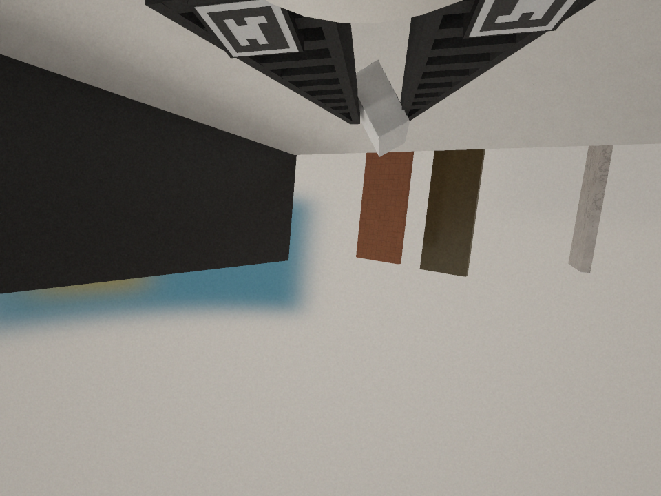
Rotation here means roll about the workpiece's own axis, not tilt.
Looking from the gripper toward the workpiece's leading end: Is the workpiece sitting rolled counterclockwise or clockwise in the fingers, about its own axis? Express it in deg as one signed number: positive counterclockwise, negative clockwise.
27
